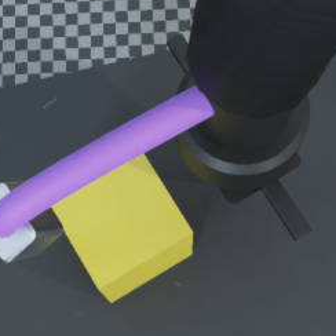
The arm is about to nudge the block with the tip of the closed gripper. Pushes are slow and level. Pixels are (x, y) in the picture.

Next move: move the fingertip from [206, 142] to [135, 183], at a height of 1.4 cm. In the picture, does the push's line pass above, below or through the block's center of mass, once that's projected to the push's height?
Above it

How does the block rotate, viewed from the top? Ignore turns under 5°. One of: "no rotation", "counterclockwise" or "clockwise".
counterclockwise
